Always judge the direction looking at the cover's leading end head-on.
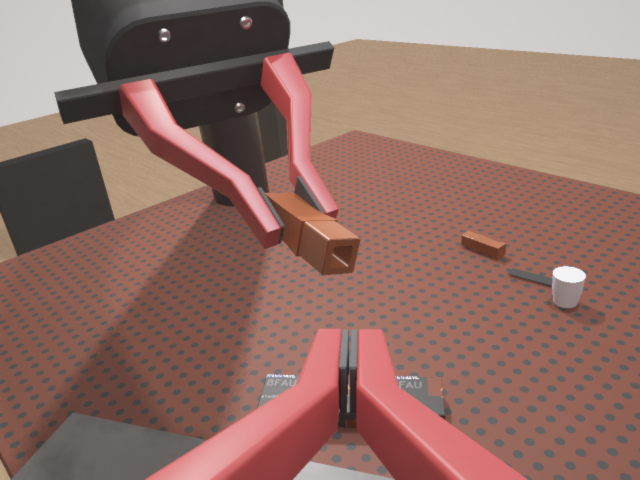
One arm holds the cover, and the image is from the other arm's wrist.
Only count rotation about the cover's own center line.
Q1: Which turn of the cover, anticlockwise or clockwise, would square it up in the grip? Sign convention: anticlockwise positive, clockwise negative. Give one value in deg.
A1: 16.7
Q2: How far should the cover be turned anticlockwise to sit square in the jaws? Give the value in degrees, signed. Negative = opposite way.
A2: 16.7
